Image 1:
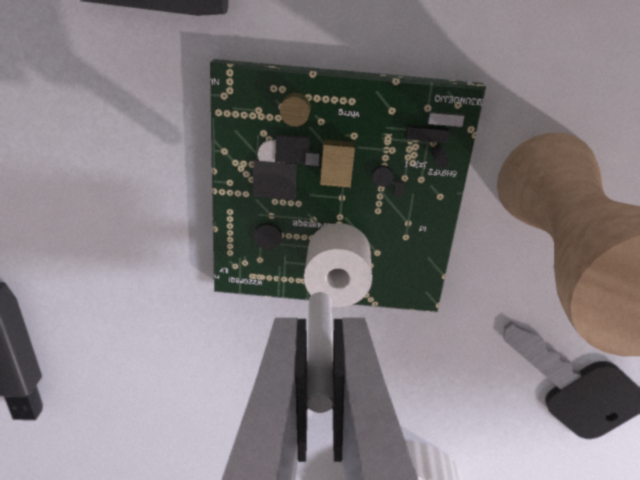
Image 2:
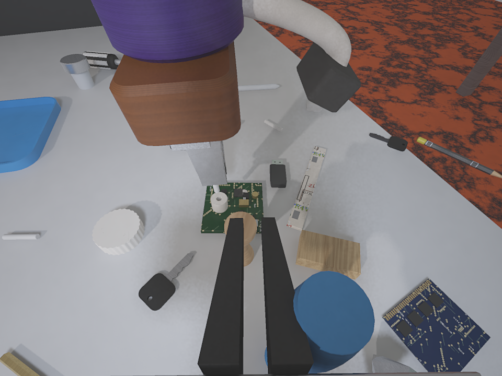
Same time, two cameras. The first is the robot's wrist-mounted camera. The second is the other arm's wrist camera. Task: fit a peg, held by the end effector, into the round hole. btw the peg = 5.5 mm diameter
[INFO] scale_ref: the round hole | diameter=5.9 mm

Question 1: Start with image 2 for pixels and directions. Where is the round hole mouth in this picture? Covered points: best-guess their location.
[219, 198]

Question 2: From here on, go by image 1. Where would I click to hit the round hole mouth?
[337, 278]

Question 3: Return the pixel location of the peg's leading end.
[320, 300]

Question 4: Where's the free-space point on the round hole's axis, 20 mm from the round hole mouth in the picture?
[335, 327]

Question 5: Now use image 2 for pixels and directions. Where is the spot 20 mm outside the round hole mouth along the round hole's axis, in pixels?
[217, 186]

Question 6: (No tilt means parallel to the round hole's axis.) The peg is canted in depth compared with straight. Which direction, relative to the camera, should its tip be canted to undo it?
Toward the camera

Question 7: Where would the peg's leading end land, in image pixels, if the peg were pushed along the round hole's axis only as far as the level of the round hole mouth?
[217, 195]

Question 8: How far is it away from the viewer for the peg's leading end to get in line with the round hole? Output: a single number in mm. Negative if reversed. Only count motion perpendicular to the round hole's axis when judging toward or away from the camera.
-4

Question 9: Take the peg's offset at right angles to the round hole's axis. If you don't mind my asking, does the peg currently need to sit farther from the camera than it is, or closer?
closer

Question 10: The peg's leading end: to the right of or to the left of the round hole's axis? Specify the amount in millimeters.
1 mm left

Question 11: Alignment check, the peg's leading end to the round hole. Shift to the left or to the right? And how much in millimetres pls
1 mm right

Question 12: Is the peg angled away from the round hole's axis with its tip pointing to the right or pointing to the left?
right

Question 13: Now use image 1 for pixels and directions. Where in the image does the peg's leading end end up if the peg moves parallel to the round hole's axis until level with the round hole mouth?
[321, 283]

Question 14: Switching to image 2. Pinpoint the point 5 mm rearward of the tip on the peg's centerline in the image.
[216, 188]

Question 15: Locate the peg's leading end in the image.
[217, 190]

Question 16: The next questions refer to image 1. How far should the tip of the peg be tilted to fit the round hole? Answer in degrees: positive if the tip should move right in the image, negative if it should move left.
+3°

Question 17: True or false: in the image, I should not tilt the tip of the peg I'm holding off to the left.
True
